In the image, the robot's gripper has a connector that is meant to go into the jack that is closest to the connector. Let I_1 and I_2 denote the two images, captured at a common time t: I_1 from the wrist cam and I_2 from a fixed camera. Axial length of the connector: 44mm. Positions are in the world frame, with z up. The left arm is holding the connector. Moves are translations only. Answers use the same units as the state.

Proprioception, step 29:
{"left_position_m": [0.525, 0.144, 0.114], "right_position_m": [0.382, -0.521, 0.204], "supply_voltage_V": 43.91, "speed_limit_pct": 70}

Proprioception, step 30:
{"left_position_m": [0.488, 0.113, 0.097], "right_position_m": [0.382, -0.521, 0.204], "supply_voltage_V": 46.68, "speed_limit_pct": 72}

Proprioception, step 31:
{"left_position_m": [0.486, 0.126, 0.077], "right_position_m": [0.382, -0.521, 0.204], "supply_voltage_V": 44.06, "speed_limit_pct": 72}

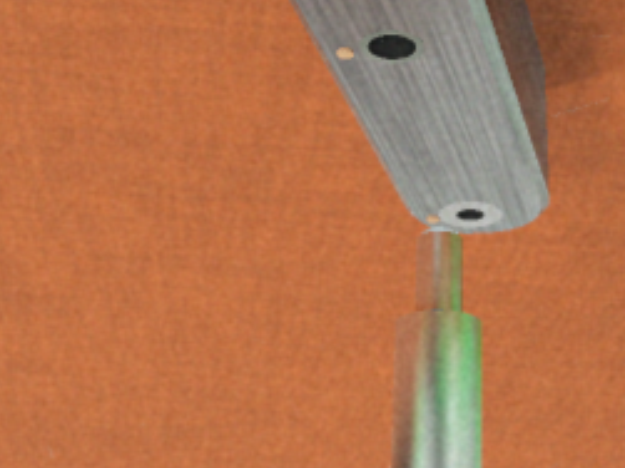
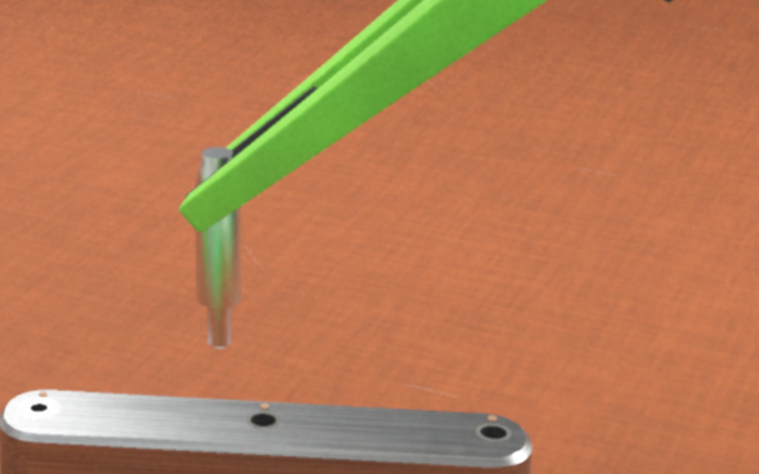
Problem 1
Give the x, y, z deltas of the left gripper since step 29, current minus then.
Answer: [-0.039, -0.018, -0.037]
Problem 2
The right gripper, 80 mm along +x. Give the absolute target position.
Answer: [0.462, -0.521, 0.204]
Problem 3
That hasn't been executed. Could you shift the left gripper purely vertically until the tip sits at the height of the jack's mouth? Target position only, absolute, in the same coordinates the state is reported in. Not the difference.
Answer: [0.486, 0.126, 0.057]
